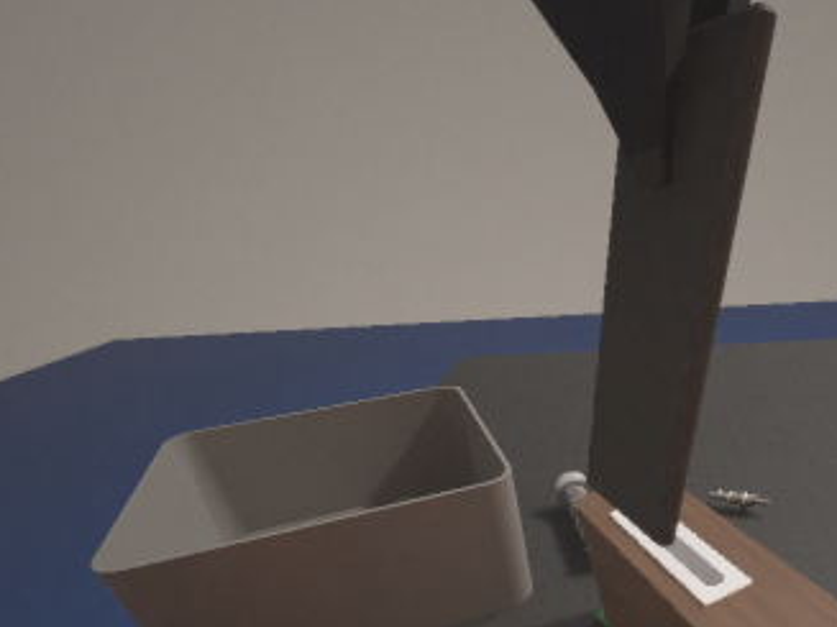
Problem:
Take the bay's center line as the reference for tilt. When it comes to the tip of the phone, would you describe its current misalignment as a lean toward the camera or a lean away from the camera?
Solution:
Toward
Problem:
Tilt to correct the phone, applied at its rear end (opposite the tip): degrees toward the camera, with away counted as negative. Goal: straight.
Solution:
10°
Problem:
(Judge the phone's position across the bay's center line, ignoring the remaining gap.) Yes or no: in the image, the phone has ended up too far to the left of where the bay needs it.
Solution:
Yes
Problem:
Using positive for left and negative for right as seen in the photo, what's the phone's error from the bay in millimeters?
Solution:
+15.3 mm
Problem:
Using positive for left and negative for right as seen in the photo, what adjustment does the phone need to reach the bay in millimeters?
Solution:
-15.3 mm
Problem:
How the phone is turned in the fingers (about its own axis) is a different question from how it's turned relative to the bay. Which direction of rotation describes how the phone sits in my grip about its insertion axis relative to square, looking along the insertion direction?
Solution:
Clockwise
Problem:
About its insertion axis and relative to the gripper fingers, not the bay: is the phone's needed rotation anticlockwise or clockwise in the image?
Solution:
anticlockwise
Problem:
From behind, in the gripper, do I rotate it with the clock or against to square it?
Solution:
against
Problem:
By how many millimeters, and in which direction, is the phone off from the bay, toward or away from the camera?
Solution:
4.3 mm away from the camera
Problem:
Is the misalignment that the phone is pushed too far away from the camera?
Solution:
Yes
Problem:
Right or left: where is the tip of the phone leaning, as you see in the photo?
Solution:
left
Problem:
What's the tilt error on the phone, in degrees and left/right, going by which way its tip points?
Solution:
17° left
